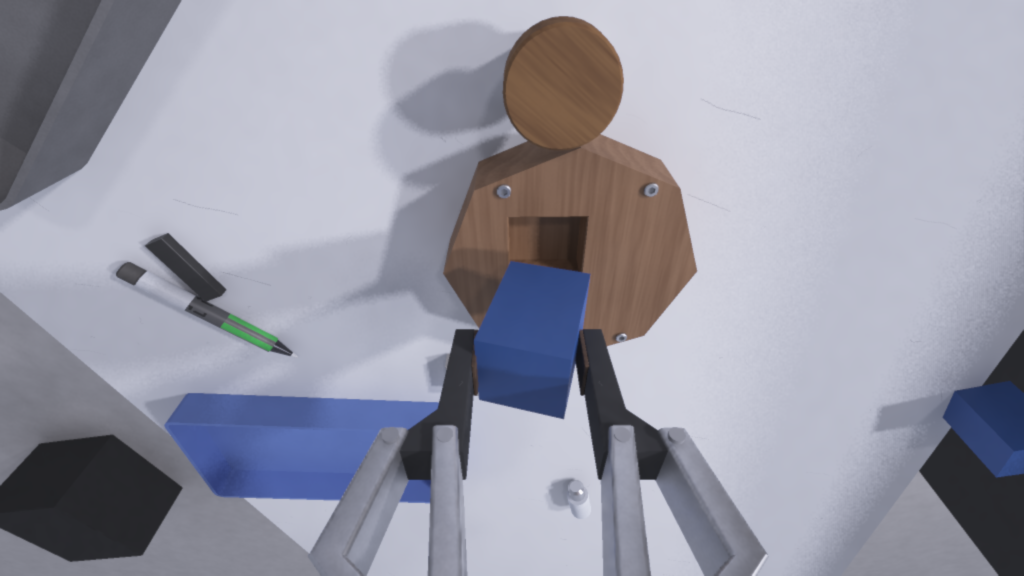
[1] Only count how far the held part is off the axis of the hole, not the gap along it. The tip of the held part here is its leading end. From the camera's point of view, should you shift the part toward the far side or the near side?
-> The near side
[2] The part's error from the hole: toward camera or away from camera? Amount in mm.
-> Away from camera, 10.3 mm.
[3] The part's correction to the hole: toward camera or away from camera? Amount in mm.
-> Toward camera, 10.3 mm.
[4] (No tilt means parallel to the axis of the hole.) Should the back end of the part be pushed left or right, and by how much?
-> Right, 15°
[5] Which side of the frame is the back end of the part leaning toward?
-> Left
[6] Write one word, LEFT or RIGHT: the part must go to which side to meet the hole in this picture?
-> RIGHT
